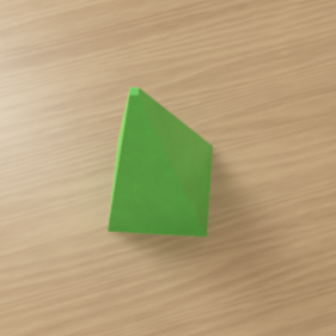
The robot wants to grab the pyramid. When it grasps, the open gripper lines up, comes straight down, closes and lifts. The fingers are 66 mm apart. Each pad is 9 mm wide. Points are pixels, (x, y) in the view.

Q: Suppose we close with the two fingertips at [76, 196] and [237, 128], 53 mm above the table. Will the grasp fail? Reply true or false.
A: true
